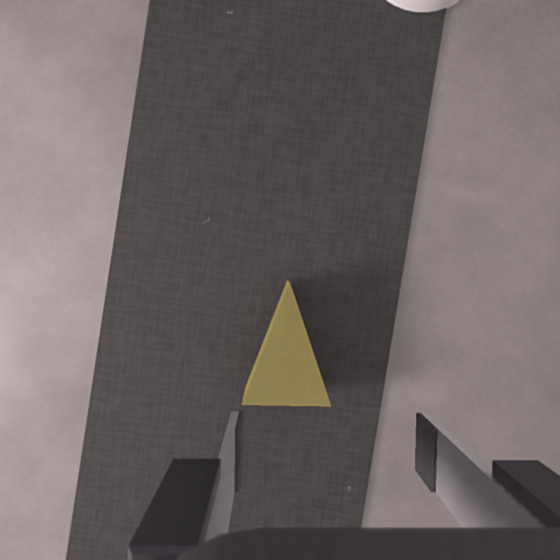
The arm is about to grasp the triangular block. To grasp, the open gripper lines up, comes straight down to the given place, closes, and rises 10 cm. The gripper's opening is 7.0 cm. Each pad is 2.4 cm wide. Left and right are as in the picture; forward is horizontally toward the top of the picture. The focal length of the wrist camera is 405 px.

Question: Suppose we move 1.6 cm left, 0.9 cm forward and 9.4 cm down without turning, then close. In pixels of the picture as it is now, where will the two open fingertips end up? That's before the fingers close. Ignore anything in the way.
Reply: (227, 364) and (337, 365)

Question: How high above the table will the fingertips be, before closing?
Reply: 3.5 cm

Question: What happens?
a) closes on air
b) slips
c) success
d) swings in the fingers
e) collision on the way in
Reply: c
